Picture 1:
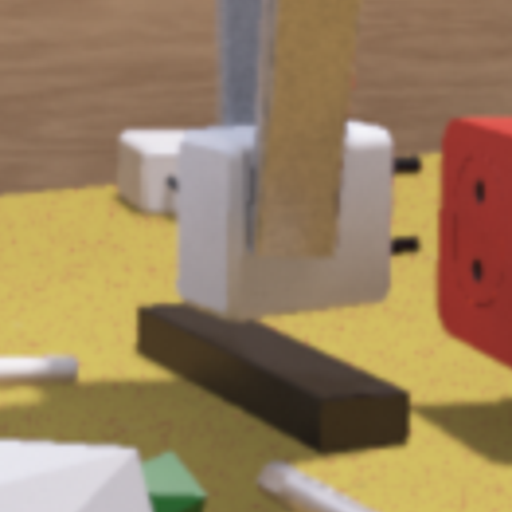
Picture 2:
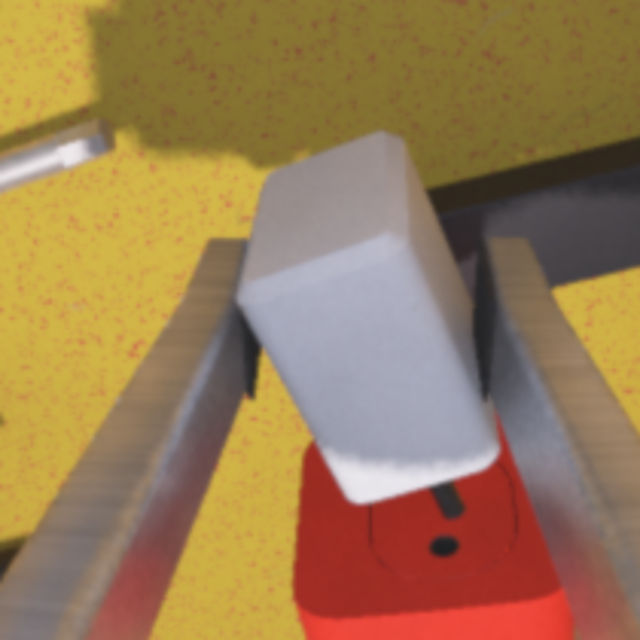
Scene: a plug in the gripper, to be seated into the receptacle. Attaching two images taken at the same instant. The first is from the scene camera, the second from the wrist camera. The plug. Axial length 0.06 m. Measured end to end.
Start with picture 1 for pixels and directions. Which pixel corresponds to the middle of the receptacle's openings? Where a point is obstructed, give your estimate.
(478, 230)
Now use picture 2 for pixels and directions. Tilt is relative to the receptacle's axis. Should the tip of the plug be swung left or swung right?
It should be swung left.
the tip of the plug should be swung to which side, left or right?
left
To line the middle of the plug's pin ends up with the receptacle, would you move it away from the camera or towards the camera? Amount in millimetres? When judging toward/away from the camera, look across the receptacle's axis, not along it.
away, 6.2 mm
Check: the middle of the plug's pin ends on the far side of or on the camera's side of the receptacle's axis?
camera's side
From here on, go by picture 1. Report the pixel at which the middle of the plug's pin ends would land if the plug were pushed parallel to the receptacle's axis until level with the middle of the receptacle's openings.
(474, 203)
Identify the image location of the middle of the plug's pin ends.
(417, 204)
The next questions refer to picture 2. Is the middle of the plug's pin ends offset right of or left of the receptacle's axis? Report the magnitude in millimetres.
right, 2.7 mm
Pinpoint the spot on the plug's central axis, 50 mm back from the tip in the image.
(346, 255)
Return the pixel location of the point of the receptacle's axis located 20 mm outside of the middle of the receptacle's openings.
(432, 435)
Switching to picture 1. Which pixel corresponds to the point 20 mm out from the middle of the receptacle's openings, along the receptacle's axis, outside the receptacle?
(401, 232)
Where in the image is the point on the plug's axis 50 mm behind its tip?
(241, 221)
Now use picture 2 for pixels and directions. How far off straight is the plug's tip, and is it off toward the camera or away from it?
1.7°, toward the camera
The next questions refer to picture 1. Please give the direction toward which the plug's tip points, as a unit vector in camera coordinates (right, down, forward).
[0.86, -0.03, 0.51]
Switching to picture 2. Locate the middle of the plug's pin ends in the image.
(452, 476)
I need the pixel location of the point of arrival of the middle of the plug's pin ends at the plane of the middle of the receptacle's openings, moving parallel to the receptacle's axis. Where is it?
(458, 531)
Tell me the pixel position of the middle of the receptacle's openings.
(441, 510)
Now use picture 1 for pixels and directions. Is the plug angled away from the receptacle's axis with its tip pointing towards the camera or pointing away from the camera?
away
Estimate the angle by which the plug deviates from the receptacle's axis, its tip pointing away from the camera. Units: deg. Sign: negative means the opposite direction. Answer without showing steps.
13.6
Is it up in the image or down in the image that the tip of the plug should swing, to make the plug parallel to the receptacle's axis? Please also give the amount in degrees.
down, 3.6 degrees
